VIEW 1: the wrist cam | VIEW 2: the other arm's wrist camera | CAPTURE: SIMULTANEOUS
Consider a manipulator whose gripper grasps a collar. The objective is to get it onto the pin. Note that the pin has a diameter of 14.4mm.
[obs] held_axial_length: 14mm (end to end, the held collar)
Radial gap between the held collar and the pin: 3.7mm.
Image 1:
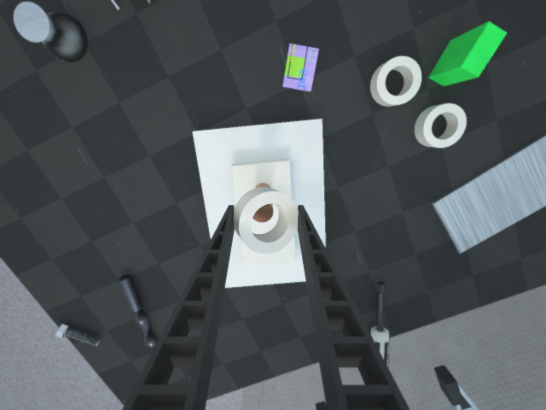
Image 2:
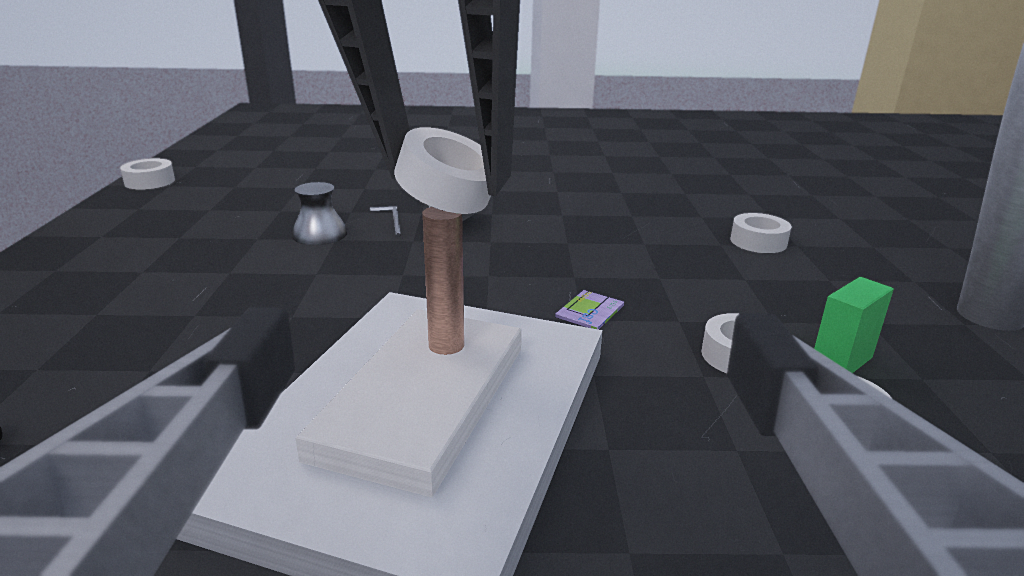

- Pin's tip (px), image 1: (261, 211)
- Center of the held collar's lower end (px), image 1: (261, 216)
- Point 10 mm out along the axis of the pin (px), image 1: (261, 217)
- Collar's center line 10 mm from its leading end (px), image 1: (268, 221)
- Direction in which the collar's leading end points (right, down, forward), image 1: [-0.37, -0.24, 0.90]
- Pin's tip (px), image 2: (442, 212)
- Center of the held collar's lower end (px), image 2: (441, 186)
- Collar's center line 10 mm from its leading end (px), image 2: (450, 161)
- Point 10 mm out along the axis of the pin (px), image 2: (441, 186)
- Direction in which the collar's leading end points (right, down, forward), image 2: [-0.36, 0.76, 0.53]
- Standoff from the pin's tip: 10 mm
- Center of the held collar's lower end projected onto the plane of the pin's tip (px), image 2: (442, 212)
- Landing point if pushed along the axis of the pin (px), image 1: (261, 211)

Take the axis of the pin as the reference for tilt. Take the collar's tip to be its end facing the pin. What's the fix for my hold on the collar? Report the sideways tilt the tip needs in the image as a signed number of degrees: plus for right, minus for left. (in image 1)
21°

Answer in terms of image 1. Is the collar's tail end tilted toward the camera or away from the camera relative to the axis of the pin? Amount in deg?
Toward, 3°

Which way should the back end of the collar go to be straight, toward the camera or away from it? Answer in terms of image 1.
Away from the camera, by 3°.
